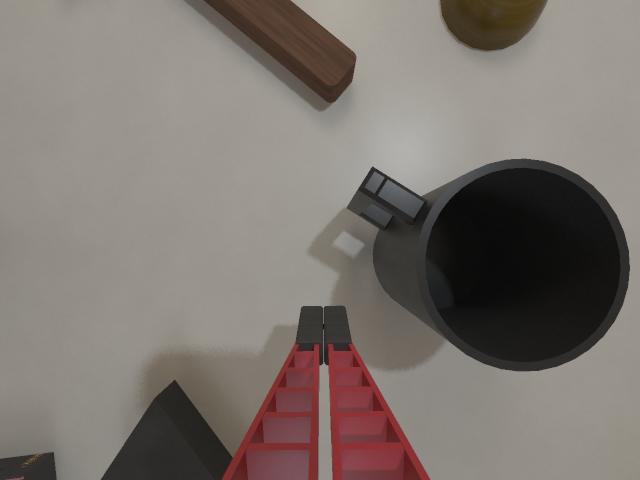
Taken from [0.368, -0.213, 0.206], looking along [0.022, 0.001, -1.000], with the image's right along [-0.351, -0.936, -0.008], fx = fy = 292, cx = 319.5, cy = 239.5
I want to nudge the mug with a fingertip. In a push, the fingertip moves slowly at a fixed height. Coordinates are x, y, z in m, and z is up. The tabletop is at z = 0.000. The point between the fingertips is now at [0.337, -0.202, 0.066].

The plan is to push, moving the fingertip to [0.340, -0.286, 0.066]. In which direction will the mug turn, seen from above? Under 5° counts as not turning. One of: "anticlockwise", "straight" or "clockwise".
straight
